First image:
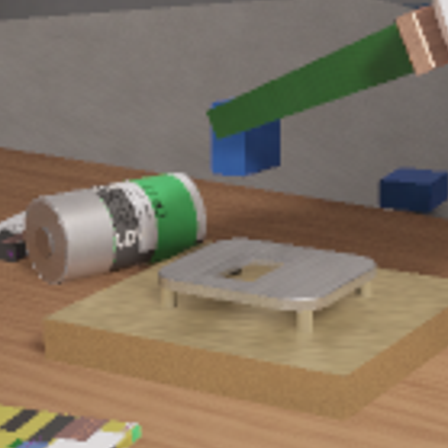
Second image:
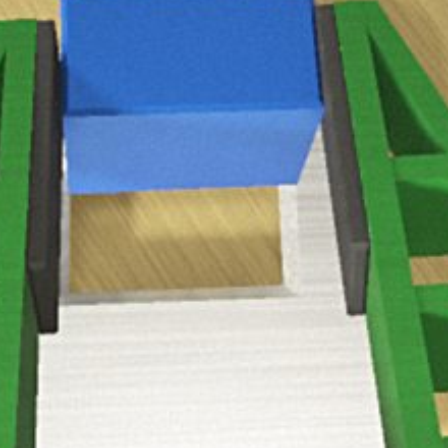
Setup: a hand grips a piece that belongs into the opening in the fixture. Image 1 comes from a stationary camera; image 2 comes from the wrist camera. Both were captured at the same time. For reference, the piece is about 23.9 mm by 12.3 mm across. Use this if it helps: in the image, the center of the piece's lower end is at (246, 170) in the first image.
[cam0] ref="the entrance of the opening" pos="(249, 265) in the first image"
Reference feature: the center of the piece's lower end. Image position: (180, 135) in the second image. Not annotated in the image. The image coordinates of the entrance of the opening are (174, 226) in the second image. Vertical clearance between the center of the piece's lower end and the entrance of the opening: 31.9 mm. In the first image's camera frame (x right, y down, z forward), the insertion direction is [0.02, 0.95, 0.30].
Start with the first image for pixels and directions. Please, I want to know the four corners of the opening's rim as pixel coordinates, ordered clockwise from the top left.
(209, 273), (250, 252), (289, 258), (249, 279)
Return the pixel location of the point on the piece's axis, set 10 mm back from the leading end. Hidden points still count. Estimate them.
(246, 140)
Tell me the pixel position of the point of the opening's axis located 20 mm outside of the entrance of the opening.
(249, 207)
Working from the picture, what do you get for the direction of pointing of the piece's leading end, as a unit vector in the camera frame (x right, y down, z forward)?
[0.02, 0.97, 0.22]
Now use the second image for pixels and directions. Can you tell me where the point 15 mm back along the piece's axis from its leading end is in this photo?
(187, 82)
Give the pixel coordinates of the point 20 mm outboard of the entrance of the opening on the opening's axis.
(170, 182)
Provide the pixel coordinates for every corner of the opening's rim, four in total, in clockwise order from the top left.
(68, 171), (278, 164), (284, 281), (67, 289)
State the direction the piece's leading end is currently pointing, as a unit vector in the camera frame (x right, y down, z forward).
[-0.07, 0.41, 0.91]
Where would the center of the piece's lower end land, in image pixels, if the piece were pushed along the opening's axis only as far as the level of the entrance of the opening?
(186, 212)
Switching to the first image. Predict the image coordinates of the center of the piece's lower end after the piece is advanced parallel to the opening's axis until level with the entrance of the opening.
(247, 263)
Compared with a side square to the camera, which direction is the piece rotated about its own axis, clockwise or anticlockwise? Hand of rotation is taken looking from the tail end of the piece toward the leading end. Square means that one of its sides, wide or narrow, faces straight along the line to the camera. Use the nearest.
Clockwise
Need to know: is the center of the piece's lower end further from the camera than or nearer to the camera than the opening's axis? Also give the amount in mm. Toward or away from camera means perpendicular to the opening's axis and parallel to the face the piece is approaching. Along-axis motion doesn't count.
Further, 2.1 mm
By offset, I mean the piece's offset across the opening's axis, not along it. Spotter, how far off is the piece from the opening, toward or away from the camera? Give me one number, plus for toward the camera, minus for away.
-2.1 mm
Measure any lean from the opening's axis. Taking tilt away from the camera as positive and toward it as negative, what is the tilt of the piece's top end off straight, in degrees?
+5°
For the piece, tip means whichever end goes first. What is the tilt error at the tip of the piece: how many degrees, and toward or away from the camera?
5° toward the camera
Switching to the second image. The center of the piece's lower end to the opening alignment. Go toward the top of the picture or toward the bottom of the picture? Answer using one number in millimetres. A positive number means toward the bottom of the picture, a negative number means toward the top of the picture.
+1.7
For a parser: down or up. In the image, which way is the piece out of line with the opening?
up
